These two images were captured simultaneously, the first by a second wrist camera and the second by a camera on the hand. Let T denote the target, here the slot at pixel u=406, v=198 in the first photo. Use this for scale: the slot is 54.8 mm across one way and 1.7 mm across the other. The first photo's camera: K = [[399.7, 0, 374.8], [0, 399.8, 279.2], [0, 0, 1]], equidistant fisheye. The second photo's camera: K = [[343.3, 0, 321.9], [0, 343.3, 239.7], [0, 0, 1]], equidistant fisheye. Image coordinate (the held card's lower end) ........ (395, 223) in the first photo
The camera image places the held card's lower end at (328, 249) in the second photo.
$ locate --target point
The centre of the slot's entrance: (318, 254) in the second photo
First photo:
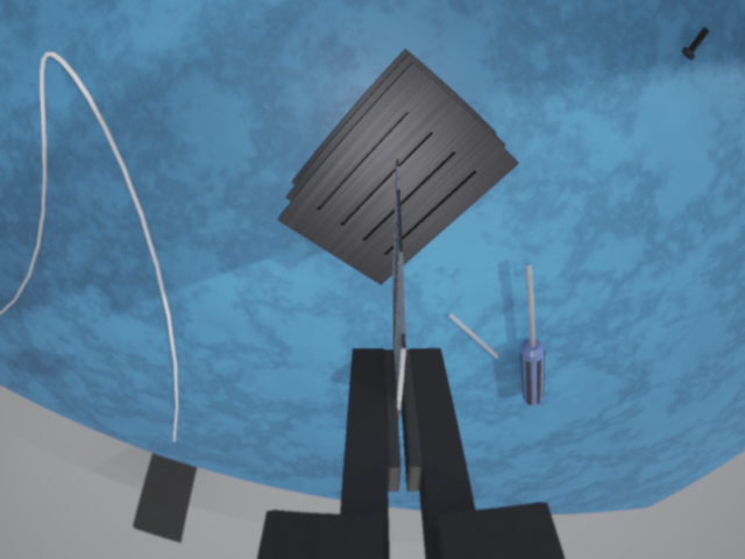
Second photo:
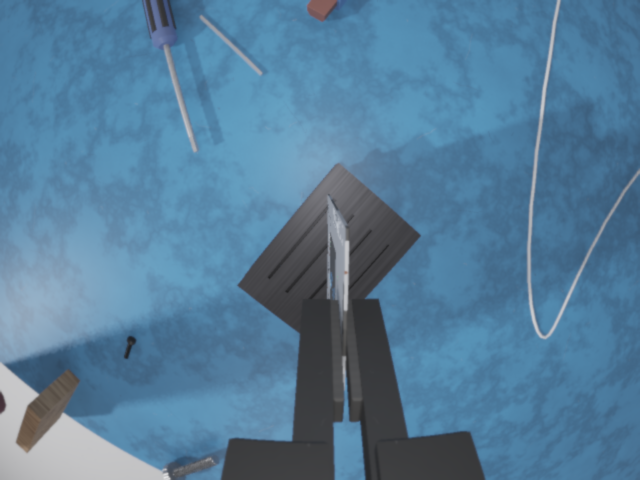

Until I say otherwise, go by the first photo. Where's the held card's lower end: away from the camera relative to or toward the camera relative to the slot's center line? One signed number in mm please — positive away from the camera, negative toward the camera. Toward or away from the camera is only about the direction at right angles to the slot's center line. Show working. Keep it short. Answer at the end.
The first photo: tip at (395, 223), slot at (406, 198)
The second photo: tip at (328, 249), slot at (318, 254)
Let g be the gap along the axis, d the offset away from the first photo's camera, and s the offset to the right in the first photo
s ≈ -5.3 mm
In the first photo it looks 9.2 mm out along the axis: 0.5 g + 0.87 d + 0.03 s = 9.2
In the second photo it looks -2.6 mm out along the axis: 0.24 g - 0.96 d + 0.16 s = -2.6
Solving: g = 10.8 mm, d = 4.5 mm
=> +4.5
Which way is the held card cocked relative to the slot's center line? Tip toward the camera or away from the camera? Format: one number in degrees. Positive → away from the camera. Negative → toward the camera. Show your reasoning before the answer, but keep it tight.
Tip at (395, 223)
50 mm back along its center line: (396, 314)
If it were straight, that would be at (401, 317)
The difference has a component of 3.6 px toward the camera
At about 2.36 px/mm, that's 3.6 / 2.36 = 1.5 mm
Its tail end leans asin(1.5 / 50) = 2° that way, so its tip points away from the camera
=> +2
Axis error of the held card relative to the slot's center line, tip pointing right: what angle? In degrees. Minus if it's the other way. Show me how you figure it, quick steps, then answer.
Tip at (395, 223)
50 mm back along its center line: (396, 314)
If it were straight, that would be at (401, 317)
The difference has a component of 4.9 px left
At about 3.43 px/mm, that's 4.9 / 3.43 = 1.4 mm
Its tail end leans asin(1.4 / 50) = 2° that way, so its tip points right
=> +2
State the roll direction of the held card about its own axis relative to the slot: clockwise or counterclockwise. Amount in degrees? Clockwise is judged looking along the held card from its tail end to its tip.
counterclockwise, 40°
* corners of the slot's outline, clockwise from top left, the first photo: (363, 238), (451, 151), (454, 154), (366, 240)
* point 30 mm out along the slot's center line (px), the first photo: (411, 241)
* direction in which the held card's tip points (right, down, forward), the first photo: [0.03, -0.64, 0.77]
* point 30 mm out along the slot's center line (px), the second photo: (318, 270)
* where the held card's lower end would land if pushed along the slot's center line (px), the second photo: (327, 244)
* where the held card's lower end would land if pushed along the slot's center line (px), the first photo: (394, 208)
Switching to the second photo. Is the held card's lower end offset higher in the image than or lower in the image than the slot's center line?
higher
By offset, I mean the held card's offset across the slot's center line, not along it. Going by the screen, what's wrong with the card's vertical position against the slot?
It's high
